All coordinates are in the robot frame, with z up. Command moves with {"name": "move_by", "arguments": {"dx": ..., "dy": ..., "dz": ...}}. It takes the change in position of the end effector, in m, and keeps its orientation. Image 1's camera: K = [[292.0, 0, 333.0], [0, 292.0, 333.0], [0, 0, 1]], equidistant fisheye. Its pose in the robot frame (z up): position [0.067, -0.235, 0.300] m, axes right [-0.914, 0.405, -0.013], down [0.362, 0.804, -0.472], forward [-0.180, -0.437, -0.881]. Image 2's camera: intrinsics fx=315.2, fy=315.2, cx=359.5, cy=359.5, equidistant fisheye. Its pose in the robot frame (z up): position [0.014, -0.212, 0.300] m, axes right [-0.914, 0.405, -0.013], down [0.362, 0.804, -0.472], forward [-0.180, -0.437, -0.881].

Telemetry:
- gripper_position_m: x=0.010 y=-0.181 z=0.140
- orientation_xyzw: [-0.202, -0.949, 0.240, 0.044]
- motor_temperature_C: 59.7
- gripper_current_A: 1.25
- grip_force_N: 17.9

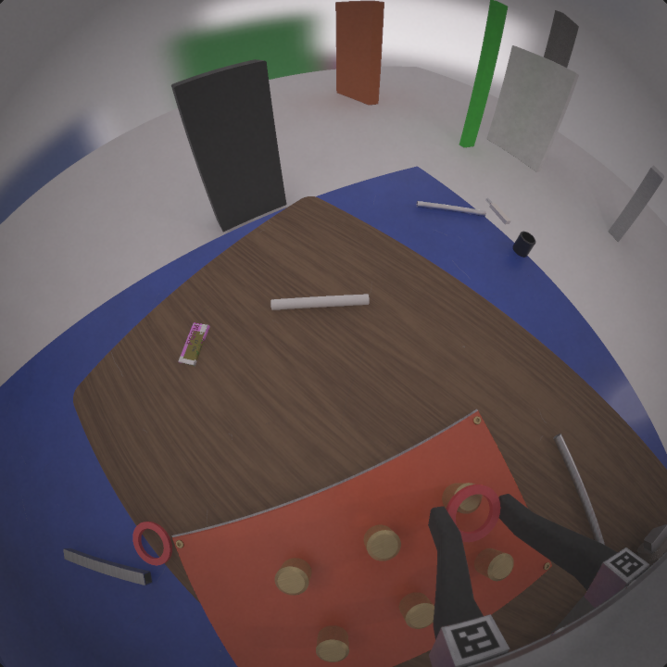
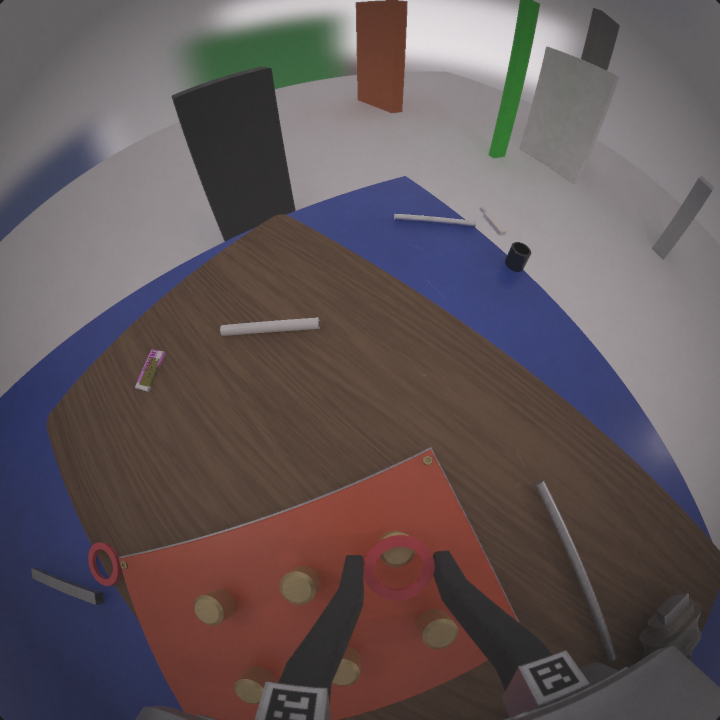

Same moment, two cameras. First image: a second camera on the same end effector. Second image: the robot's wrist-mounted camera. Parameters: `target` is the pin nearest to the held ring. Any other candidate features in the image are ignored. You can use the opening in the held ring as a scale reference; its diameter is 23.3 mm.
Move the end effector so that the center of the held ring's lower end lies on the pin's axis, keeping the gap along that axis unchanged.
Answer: {"name": "move_by", "arguments": {"dx": -0.003, "dy": -0.008, "dz": 0.000}}
